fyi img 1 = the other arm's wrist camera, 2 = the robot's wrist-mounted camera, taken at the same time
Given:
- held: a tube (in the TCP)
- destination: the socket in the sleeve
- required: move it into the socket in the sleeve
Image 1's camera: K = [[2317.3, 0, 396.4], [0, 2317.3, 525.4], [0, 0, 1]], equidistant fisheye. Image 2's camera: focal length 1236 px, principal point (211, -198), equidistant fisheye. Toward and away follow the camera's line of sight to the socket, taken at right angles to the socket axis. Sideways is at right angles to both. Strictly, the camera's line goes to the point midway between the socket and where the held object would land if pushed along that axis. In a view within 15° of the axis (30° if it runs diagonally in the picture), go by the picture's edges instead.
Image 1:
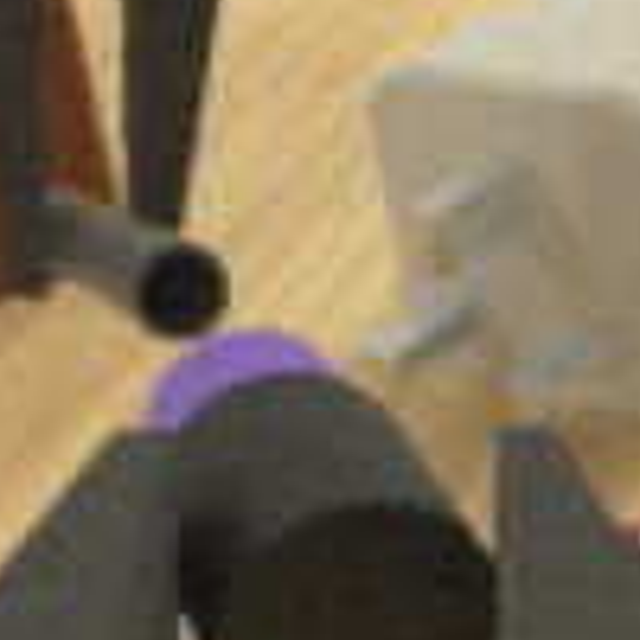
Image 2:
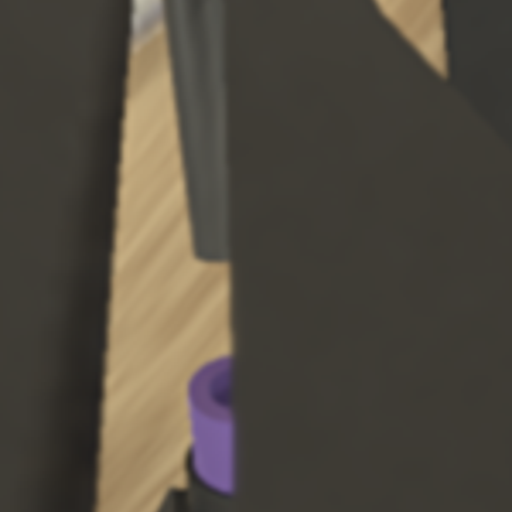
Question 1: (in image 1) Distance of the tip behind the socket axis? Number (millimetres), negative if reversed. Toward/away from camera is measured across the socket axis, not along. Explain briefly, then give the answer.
Image 1: tip at (180, 292), socket at (247, 428)
Image 2: tip at (226, 249), socket at (244, 387)
Let g be the gap along the axis, d the offset away from image 1's camera, and s the offset to the right in image 1
s ≈ 0.4 mm
In image 1 it looks 12.5 mm out along the axis: 0.4 g - 0.92 d = 12.5
In image 2 it looks 17.2 mm out along the axis: 0.77 g + 0.58 d - 0.28 s = 17.2
Solving: g = 24.6 mm, d = -2.9 mm
Answer: -2.9
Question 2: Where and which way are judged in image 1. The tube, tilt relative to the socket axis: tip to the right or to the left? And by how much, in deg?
Right, 7 deg
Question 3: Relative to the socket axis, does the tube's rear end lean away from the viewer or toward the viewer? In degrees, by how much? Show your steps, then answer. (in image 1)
Tip at (180, 292)
50 mm back along its center line: (88, 243)
If it were straight, that would be at (104, 148)
The difference has a component of 73.2 px away from the viewer
At about 9.26 px/mm, that's 73.2 / 9.26 = 7.9 mm
Its rear end leans asin(7.9 / 50) = 9° that way, so its tip points toward the viewer
Answer: Away, 9 deg
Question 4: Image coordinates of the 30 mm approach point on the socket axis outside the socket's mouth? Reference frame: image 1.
(182, 305)
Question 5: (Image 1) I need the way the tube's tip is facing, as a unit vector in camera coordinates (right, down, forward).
[0.28, 0.20, -0.94]
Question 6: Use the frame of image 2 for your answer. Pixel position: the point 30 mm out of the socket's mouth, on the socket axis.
(231, 201)
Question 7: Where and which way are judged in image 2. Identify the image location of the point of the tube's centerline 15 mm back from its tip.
(213, 135)
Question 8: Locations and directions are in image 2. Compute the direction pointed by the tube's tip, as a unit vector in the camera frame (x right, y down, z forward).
[0.11, 0.99, 0.03]
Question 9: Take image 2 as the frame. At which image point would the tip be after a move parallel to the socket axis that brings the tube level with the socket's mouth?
(238, 400)
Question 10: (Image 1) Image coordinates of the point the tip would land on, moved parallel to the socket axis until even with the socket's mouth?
(234, 392)
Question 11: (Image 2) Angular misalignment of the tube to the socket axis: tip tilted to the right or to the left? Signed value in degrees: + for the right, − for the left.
2
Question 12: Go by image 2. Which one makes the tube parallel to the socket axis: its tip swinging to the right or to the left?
Left
